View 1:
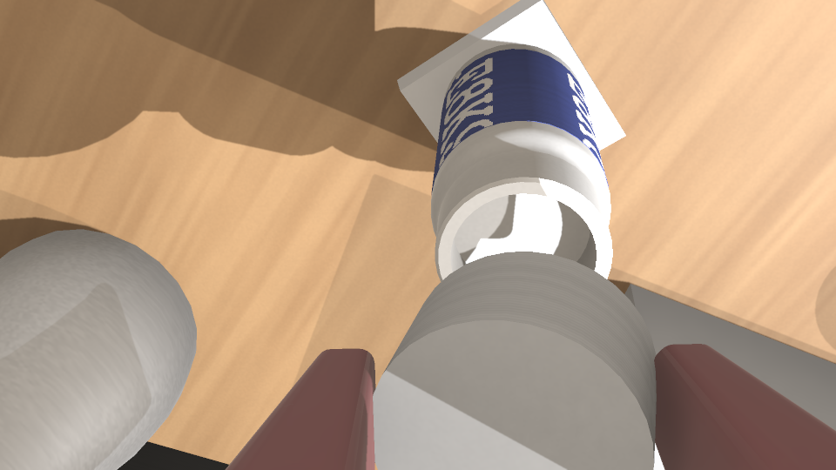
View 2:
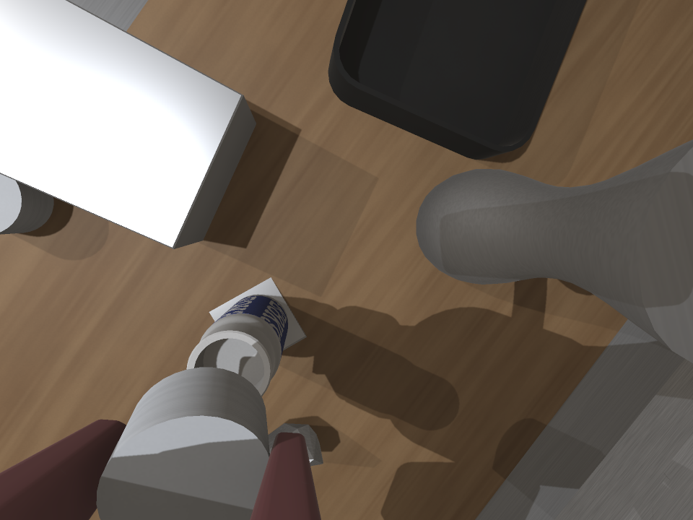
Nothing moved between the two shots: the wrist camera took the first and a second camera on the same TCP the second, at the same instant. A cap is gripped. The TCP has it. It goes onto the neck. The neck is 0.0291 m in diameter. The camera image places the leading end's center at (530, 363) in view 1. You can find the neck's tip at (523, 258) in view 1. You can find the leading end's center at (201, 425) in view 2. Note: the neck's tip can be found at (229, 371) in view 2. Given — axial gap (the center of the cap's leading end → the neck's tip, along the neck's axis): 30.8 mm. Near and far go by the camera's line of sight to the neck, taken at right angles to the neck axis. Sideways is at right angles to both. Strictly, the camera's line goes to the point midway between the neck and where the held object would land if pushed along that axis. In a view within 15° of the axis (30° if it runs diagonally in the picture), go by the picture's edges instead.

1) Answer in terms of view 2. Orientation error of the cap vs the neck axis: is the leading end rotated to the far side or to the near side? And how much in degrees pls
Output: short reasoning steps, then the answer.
Leading end at (201, 425)
10 mm back along its center line: (196, 453)
If it were straight, that would be at (187, 448)
The difference has a component of 1.0 px to the far side
At about 4.33 px/mm, that's 1.0 / 4.33 = 0.2 mm
Its tail end leans asin(0.2 / 10) = 1° that way, so its leading end points to the near side
Answer: near side, 1 deg

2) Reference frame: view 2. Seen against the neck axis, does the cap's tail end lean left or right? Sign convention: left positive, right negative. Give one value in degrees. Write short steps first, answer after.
Leading end at (201, 425)
10 mm back along its center line: (196, 453)
If it were straight, that would be at (187, 448)
The difference has a component of 9.6 px right
At about 4.38 px/mm, that's 9.6 / 4.38 = 2.2 mm
Its tail end leans asin(2.2 / 10) = 13° that way, so its leading end points left
Answer: -13

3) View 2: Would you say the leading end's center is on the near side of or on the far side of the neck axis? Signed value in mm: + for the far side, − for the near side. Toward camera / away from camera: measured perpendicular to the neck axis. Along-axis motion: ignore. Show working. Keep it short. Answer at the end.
View 2: leading end at (201, 425), neck at (229, 371)
View 1: leading end at (530, 363), neck at (523, 258)
Let g be the gap along the axis, d the offset away from view 2's camera, and s the offset to the right in view 2
s ≈ 0.8 mm
In view 2 it looks 14.2 mm out along the axis: 0.41 g + 0.91 d - 0.01 s = 14.2
In view 1 it looks 14.0 mm out along the axis: 0.5 g - 0.74 d - 0.45 s = 14.0
Solving: g = 31.1 mm, d = 1.6 mm
Answer: 1.6
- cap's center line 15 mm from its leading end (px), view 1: (512, 425)
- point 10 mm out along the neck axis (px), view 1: (525, 291)
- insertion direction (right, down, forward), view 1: [0.07, -0.49, 0.87]
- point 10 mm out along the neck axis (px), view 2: (222, 384)
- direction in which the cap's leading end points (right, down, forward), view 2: [-0.28, -0.19, 0.94]
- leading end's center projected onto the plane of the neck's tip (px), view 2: (229, 376)
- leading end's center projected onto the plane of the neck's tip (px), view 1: (523, 249)
